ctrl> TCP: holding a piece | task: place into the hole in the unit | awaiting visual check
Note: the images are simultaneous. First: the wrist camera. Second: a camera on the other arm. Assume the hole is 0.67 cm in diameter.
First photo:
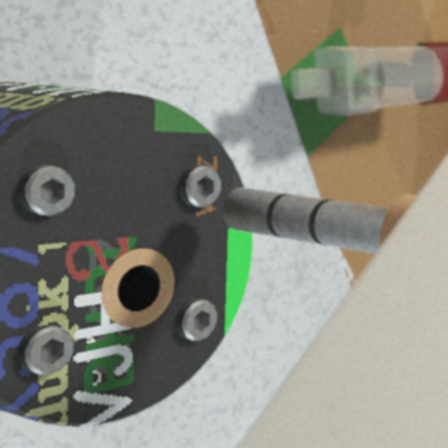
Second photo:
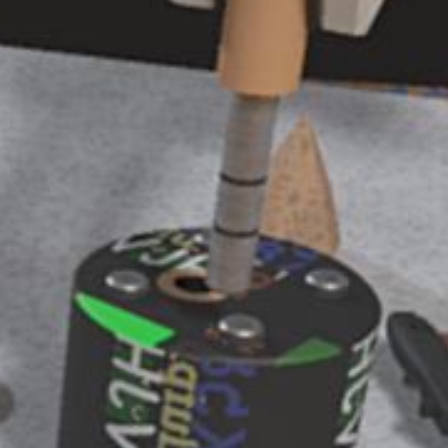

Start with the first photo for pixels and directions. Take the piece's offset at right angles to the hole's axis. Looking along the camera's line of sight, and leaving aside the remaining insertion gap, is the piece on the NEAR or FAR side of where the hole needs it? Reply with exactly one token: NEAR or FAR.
FAR

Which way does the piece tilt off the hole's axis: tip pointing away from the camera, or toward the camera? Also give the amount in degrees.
0.0°

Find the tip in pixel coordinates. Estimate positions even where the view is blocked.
[235, 208]

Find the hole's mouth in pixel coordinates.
[139, 288]

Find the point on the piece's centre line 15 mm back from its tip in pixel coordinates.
[316, 220]

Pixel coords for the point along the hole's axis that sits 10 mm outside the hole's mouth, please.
[191, 299]

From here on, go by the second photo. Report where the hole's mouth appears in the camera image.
[195, 284]

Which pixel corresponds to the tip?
[226, 288]

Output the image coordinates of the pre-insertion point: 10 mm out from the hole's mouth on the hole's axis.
[203, 222]

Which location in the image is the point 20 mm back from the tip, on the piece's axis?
[246, 153]

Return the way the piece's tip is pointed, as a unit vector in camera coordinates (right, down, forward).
[-0.03, 0.84, 0.55]

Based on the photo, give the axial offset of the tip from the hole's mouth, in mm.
7

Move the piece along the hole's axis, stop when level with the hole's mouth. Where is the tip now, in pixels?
[220, 331]

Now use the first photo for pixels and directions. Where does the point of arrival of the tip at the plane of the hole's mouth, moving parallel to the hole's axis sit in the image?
[201, 203]
